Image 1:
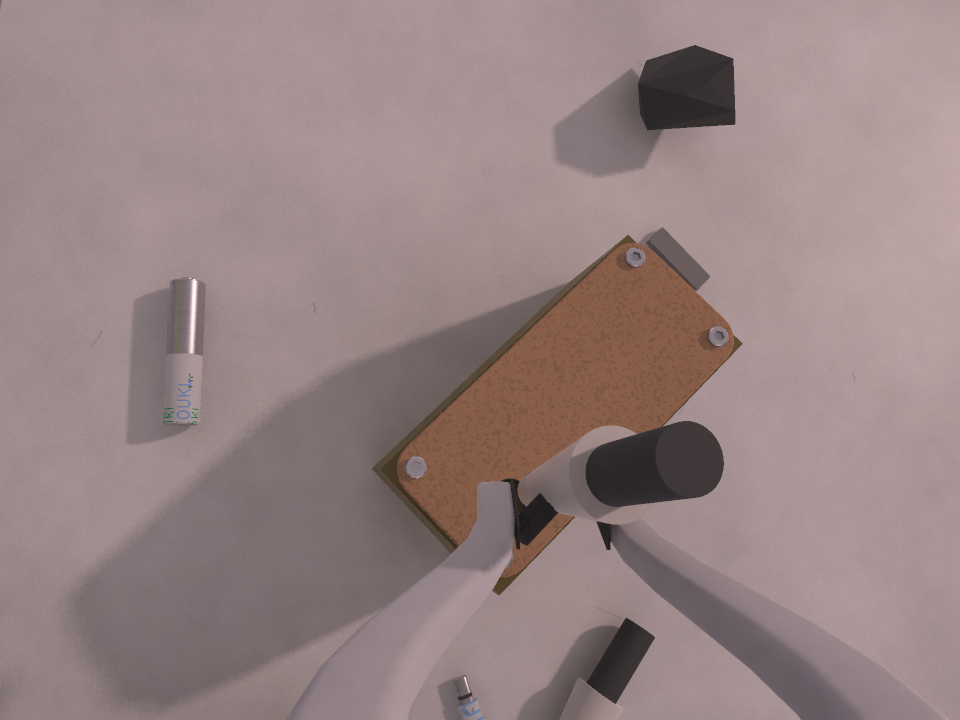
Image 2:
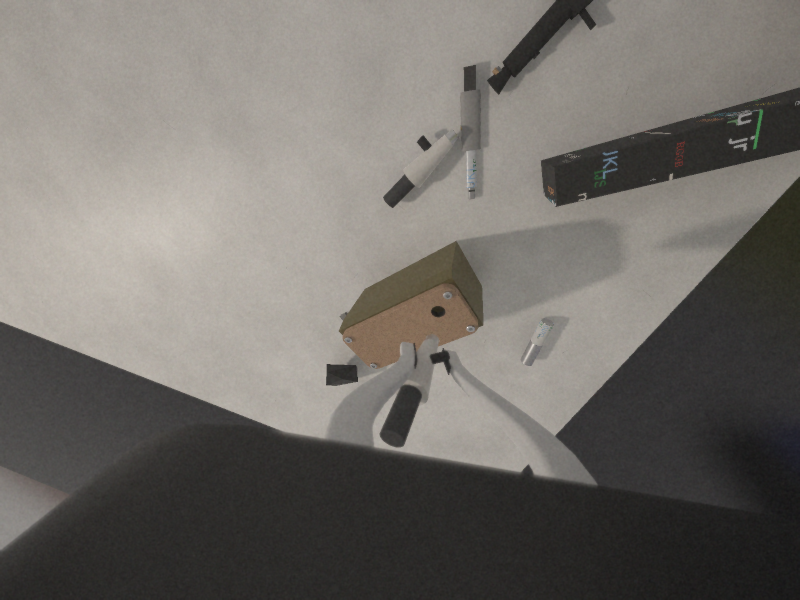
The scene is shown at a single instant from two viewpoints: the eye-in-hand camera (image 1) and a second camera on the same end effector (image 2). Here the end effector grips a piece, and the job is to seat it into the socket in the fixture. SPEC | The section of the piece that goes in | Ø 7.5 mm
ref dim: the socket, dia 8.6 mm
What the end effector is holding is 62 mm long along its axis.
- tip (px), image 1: [533, 490]
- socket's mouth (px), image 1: [510, 497]
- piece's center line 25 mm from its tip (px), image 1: [581, 481]
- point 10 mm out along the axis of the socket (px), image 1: [514, 494]
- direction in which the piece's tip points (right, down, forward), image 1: [-0.28, 0.22, 0.93]
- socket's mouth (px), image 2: [438, 311]
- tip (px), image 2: [432, 339]
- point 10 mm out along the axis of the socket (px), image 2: [437, 322]
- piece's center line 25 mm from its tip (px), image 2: [419, 371]
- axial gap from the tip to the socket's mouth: 26 mm
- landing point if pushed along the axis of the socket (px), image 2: [434, 310]
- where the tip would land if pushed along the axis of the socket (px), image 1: [519, 498]

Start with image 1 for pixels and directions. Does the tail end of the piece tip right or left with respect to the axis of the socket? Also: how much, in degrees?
13° right

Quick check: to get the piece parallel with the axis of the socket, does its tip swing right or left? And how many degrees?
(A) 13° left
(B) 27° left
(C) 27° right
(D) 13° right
D

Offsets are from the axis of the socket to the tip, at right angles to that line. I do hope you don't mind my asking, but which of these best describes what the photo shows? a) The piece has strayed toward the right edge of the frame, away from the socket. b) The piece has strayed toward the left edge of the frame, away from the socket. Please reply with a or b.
a

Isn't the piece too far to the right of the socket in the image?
Yes
